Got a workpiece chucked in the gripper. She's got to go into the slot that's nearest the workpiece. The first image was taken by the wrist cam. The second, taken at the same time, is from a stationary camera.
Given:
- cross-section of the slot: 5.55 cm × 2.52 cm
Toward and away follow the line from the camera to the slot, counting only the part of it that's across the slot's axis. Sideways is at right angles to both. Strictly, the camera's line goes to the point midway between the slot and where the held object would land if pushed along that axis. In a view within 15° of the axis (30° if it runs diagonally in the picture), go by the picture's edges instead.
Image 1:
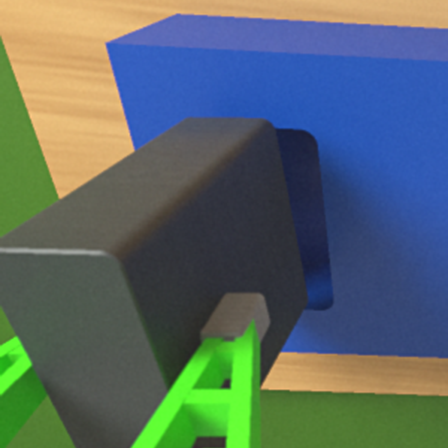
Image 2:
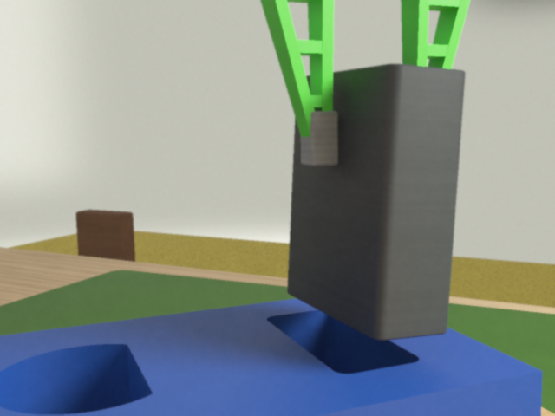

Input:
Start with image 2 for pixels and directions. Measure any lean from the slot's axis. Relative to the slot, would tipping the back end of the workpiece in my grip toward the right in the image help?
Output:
No
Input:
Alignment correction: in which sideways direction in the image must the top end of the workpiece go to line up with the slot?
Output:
Left
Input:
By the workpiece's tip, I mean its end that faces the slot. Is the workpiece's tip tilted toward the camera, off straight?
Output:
Yes.
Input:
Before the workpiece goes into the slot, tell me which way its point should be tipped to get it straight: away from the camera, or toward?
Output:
Away
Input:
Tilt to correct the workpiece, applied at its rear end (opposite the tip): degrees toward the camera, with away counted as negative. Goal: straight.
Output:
2°
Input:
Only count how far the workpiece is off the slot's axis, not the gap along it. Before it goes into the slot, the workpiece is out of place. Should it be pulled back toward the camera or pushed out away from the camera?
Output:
Pushed out
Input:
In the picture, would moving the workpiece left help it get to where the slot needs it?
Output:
Yes
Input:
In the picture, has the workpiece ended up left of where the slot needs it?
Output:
No
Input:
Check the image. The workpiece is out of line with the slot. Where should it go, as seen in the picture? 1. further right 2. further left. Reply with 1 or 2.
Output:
2
